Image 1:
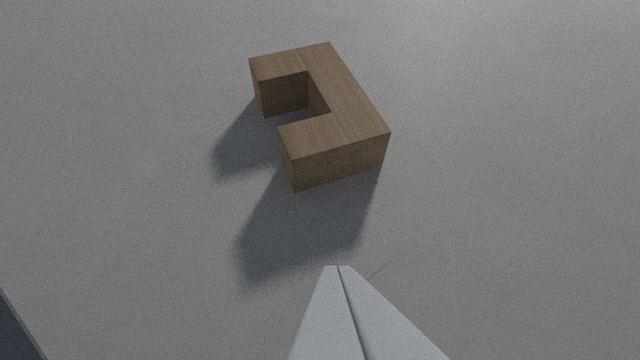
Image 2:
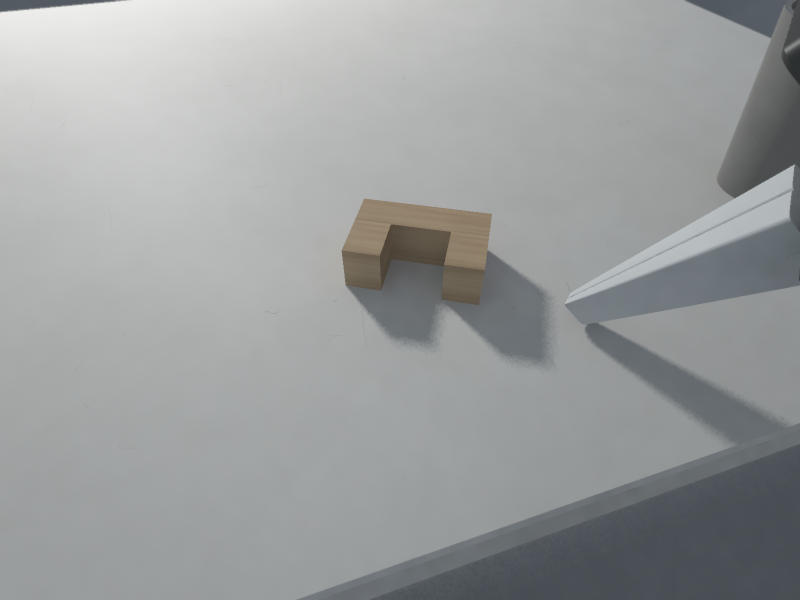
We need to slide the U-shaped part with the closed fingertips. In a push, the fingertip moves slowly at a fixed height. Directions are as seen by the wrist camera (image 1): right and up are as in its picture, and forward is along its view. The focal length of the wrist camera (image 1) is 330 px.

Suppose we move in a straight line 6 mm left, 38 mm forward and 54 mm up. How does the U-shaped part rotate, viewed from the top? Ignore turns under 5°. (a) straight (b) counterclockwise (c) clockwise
a

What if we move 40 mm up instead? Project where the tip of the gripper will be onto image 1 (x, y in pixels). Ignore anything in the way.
[336, 187]
